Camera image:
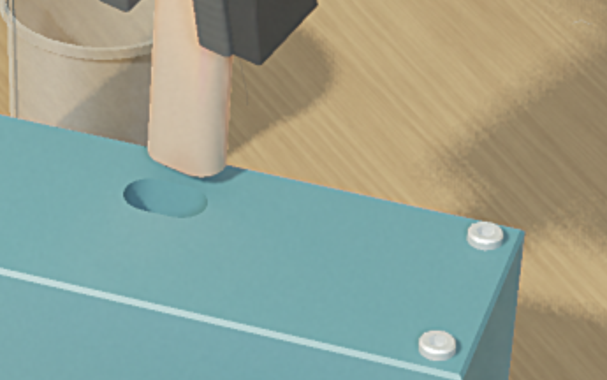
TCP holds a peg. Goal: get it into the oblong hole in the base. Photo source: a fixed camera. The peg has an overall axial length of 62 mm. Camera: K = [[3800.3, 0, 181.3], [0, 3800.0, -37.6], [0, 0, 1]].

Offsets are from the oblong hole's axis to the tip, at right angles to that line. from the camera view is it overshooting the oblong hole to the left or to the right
to the right

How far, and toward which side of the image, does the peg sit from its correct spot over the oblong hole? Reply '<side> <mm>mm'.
right 3.2mm

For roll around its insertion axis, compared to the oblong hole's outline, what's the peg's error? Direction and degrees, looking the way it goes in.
Clockwise 15°

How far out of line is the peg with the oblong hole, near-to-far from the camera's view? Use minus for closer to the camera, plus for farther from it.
+8.1 mm

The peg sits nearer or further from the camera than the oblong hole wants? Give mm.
Further, 8.1 mm.

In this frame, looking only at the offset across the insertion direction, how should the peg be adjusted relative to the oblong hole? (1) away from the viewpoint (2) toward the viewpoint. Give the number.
2
